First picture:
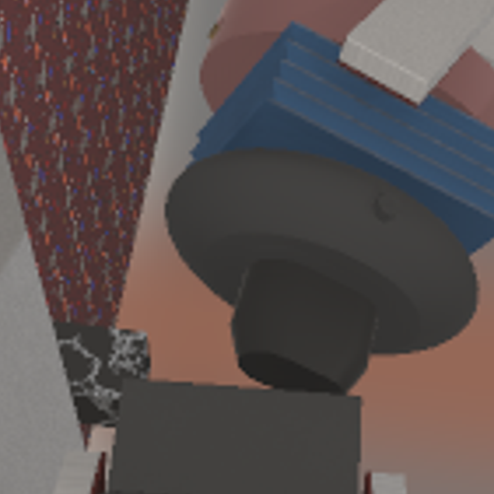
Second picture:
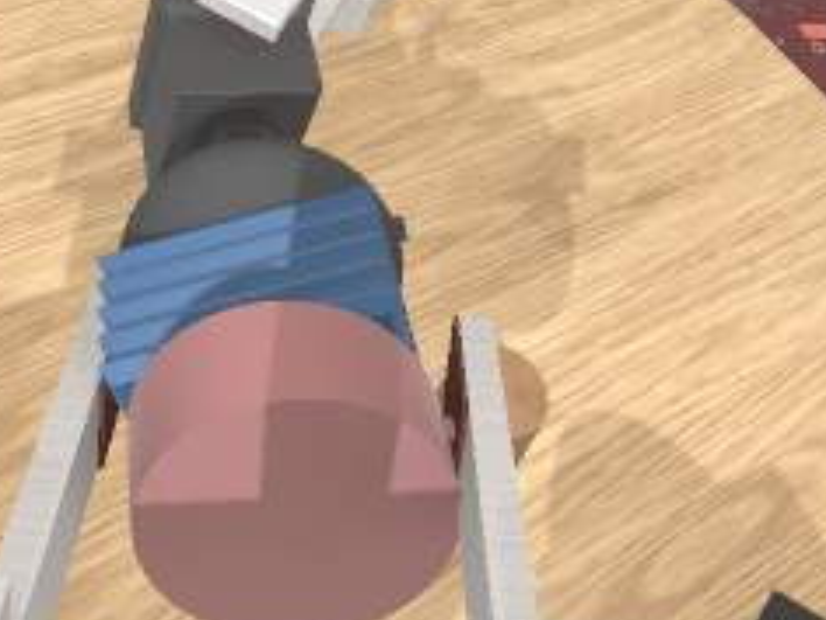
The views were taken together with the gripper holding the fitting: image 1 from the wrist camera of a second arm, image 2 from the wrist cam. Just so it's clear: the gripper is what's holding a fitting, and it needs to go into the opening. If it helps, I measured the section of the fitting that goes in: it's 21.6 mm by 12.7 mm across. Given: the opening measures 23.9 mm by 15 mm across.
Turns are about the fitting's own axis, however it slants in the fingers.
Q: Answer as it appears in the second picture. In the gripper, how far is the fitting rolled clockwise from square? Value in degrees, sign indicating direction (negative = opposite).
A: -15
